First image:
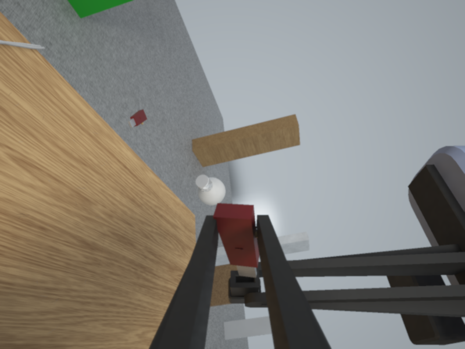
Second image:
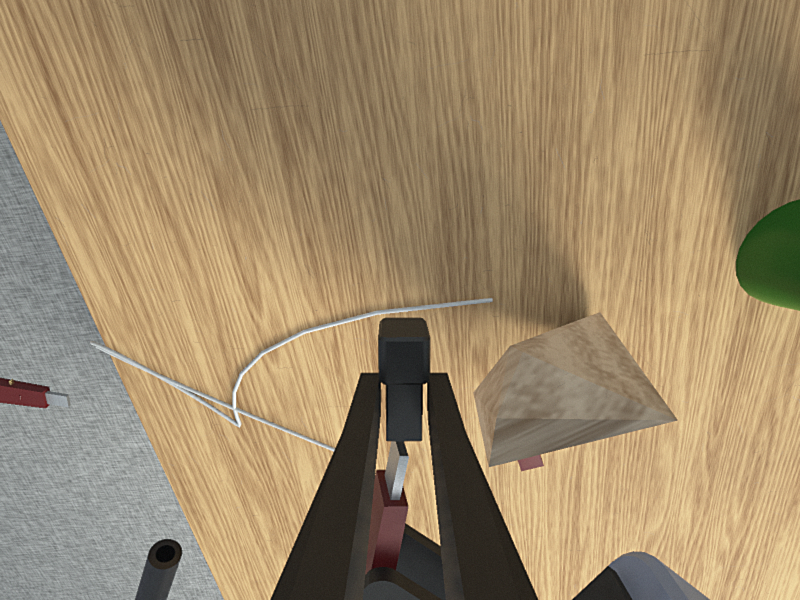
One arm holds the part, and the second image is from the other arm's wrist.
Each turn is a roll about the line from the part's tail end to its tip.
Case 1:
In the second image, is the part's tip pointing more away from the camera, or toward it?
Toward
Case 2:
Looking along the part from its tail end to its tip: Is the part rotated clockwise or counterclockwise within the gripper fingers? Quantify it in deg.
Clockwise, 12 degrees
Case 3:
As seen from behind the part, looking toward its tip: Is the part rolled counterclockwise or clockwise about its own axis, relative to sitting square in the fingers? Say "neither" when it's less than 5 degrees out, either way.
Clockwise
